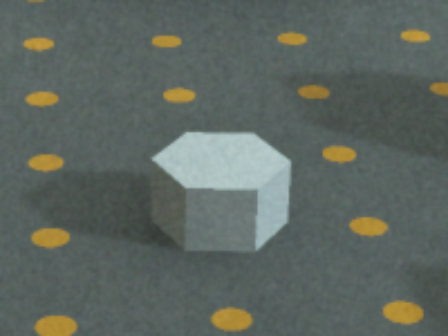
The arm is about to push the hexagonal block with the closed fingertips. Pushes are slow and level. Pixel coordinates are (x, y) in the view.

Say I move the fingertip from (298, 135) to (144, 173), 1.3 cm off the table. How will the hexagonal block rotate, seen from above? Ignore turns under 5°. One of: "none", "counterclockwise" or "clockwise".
counterclockwise
